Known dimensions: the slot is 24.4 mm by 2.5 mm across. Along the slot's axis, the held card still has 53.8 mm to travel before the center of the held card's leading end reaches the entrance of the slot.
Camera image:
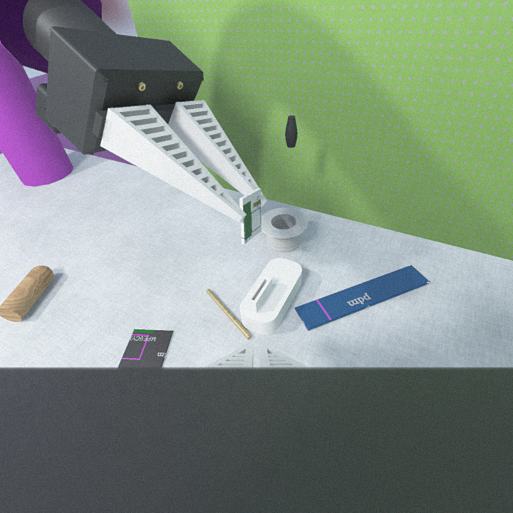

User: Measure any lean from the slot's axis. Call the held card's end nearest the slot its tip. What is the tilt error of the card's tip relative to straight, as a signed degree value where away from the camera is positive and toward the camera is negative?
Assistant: -13.7°

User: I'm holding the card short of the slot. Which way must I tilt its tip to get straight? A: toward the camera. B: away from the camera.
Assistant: B

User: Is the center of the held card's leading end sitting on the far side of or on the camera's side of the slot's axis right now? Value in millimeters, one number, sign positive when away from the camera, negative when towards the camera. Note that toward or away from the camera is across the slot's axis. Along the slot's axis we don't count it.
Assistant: +1.5

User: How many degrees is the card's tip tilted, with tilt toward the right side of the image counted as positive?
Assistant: -3.3°

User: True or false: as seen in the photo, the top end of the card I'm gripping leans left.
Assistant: False
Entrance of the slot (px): (259, 288)
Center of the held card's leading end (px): (251, 237)
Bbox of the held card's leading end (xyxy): [241, 230, 261, 244]
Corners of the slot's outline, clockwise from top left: (265, 278), (267, 279), (254, 300), (251, 299)
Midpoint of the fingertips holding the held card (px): (253, 211)
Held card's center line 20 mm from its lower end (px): (251, 210)
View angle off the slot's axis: 40.8°
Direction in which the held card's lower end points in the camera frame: [0.02, 0.87, 0.49]
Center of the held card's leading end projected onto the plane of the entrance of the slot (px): (256, 287)
